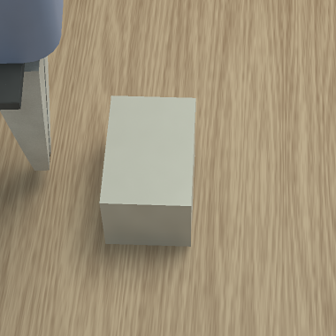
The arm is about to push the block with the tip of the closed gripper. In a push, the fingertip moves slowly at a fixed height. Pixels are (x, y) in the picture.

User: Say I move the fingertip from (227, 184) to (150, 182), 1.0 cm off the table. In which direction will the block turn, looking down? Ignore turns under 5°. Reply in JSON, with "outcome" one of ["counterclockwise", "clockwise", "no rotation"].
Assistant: {"outcome": "no rotation"}
